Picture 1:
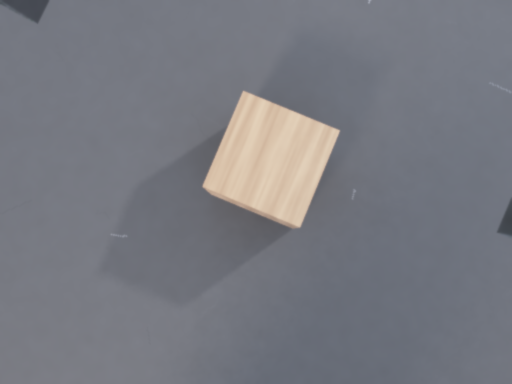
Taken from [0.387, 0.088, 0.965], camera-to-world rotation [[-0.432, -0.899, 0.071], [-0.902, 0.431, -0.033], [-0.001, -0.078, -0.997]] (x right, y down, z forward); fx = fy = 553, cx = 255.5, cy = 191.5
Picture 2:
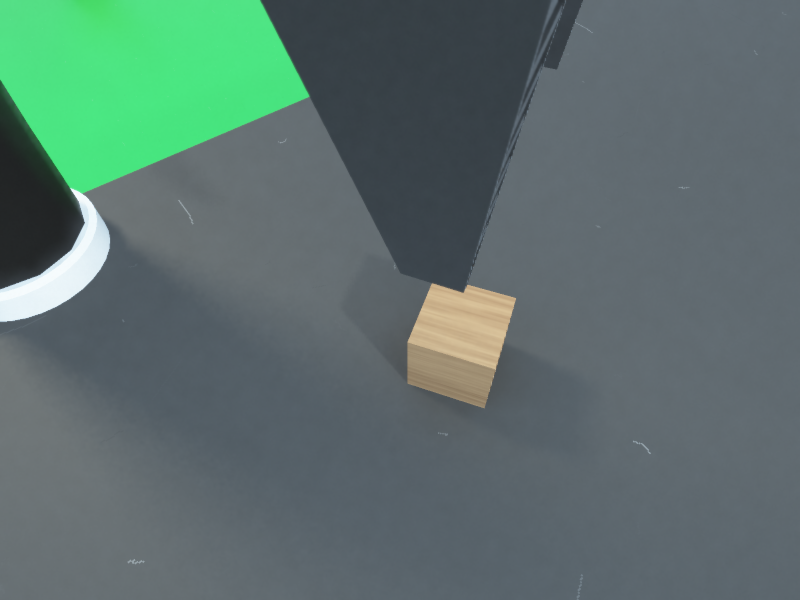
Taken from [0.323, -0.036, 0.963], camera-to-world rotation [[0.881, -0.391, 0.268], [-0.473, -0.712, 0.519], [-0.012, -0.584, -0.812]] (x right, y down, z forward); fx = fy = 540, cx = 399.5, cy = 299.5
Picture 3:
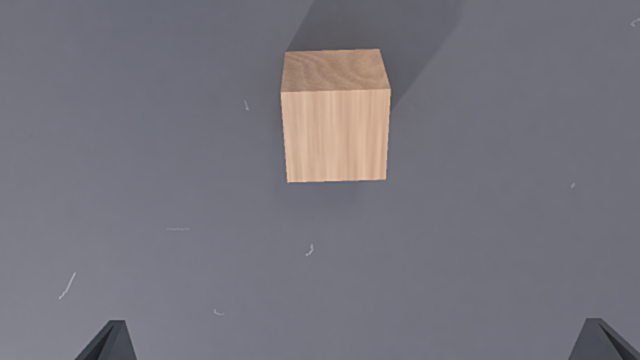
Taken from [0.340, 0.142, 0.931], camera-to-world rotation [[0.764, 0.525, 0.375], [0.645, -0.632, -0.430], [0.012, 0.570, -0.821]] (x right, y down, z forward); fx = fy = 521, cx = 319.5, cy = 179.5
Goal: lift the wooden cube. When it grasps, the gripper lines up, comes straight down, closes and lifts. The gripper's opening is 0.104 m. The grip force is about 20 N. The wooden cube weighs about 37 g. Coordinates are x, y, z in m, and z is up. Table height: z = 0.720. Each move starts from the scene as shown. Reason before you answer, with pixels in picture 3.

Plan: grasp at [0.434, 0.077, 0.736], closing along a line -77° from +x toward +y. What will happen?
Open fingertips: [328, 216] and [455, 24]
Their height above the table: 0.016 m
Way in: clear.
The fingers overlap it by 0.023 m from their tips.
They meet a corner or a slope.
That's too steep for friction to hold.
Answer: It slips out as the fingers close.

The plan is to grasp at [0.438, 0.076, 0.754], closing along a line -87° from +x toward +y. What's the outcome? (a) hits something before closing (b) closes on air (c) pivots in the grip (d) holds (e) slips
Open fingertips: [318, 240] and [491, 63]
Their height above the table: 0.034 m
Way in: clear.
The fingers overlap it by 0.005 m from their tips.
They meet a corner or a slope.
That's too steep for friction to hold.
Answer: e
